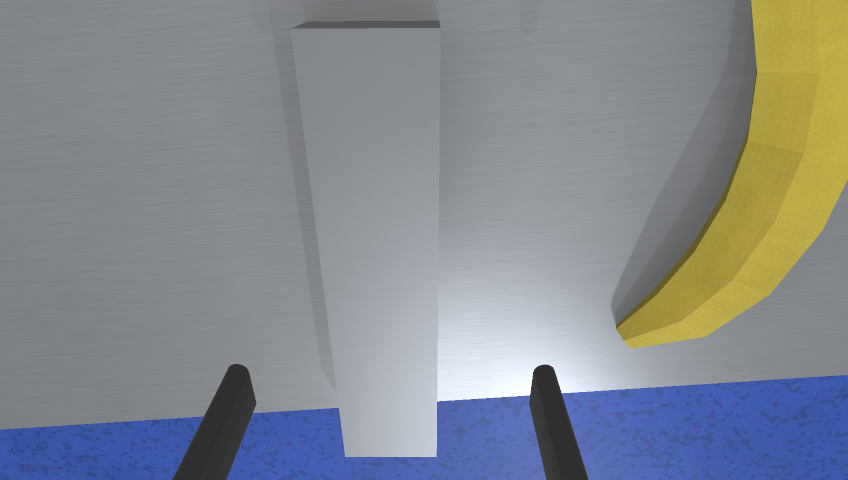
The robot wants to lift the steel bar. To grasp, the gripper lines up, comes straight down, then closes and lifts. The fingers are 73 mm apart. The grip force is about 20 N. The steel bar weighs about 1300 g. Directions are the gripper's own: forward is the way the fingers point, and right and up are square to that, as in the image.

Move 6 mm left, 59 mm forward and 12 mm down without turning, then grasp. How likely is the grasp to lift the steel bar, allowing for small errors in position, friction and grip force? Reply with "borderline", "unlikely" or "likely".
likely

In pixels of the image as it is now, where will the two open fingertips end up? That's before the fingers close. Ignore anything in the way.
[292, 291] and [483, 291]

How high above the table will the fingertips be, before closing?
15 mm

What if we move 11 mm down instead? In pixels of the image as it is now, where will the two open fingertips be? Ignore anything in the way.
[261, 411] and [526, 412]

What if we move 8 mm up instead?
[248, 361] and [533, 361]
